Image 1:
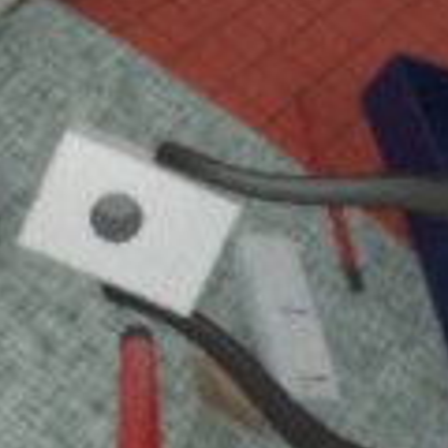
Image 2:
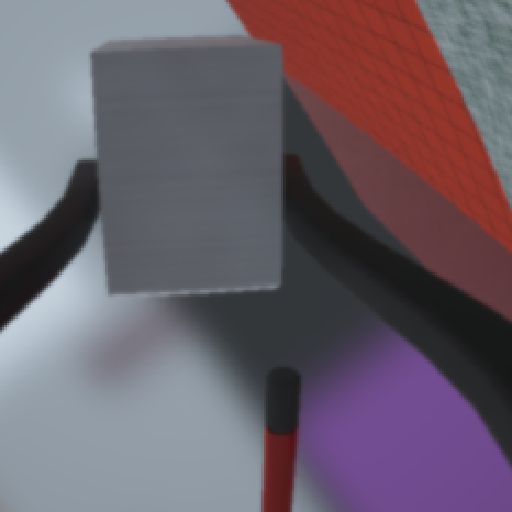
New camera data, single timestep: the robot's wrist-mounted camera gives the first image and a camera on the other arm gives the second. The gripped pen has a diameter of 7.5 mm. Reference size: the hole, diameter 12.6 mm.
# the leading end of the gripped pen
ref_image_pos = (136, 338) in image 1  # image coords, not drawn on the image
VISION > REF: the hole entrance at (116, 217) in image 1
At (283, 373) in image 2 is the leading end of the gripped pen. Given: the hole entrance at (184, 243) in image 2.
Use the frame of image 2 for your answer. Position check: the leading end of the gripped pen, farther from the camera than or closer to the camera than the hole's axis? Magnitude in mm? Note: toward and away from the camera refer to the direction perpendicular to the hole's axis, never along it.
Closer, 11.2 mm

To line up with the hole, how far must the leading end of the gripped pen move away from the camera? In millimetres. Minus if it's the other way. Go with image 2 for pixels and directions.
11.2

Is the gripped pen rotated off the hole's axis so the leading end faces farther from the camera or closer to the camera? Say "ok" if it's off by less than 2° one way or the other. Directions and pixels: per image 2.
ok

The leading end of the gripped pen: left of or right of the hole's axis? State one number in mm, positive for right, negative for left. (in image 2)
20.7

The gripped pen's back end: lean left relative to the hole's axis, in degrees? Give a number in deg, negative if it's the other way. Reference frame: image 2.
0
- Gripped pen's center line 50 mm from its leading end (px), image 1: (138, 412)
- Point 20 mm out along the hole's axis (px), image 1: (115, 231)
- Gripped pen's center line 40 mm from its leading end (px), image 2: (276, 508)
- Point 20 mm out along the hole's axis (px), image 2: (187, 327)
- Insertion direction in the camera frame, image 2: [-0.04, -0.96, -0.26]
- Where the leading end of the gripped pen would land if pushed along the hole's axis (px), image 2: (286, 262)
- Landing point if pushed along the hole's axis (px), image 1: (135, 311)
